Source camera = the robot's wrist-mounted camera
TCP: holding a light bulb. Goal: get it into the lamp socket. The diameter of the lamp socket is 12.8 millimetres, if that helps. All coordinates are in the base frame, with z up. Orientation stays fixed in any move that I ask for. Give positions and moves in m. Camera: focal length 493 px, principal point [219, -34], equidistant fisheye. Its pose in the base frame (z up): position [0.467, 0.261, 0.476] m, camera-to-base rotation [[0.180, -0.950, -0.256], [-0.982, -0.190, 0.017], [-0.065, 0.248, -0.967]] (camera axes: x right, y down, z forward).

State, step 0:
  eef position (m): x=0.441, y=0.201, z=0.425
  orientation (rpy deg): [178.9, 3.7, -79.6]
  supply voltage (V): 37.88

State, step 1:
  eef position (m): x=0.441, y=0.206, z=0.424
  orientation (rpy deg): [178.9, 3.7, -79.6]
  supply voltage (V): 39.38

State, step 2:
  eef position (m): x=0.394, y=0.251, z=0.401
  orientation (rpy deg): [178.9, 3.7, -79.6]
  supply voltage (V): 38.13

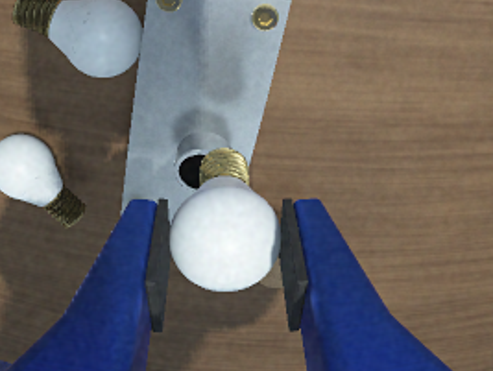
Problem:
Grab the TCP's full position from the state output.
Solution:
x=0.394, y=0.251, z=0.401
